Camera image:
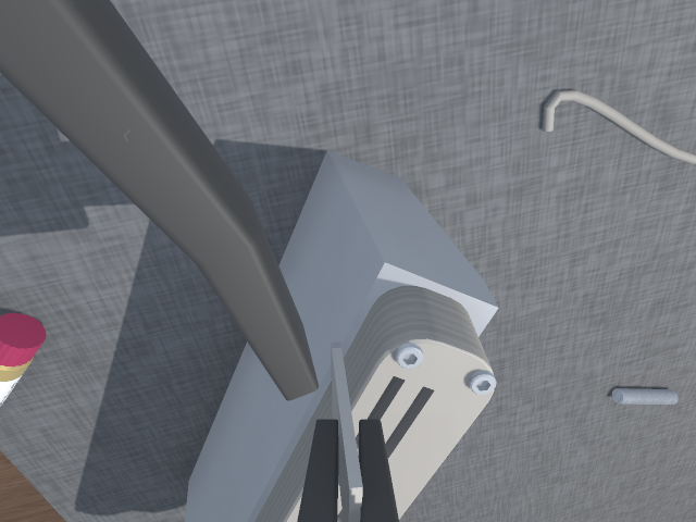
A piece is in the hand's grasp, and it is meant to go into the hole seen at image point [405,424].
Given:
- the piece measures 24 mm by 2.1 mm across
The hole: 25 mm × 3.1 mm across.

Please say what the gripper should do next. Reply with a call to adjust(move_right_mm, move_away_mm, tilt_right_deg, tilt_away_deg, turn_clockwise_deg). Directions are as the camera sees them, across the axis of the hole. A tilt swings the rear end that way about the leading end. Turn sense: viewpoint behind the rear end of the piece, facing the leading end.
adjust(15.6, 17.3, -7, -8, 24)

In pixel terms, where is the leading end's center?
(336, 380)

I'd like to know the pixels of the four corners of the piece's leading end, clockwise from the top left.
(330, 341), (340, 341), (340, 414), (331, 415)

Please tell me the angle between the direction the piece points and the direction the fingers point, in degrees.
7

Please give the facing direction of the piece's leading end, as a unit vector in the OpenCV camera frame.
[-0.12, -0.54, 0.83]

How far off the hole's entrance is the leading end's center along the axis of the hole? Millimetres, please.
3 mm

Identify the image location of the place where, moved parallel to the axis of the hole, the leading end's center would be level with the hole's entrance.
(336, 372)

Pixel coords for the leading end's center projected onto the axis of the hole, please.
(406, 432)
